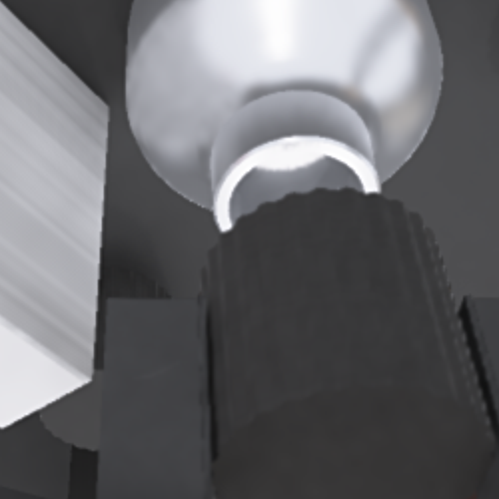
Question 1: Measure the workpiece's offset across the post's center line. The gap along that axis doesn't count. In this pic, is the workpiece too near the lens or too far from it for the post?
Too near
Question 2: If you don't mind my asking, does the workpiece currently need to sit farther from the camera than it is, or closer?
farther
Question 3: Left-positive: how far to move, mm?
2 mm
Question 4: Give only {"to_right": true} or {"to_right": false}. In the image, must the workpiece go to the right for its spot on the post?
{"to_right": false}
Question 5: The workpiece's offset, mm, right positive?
2 mm
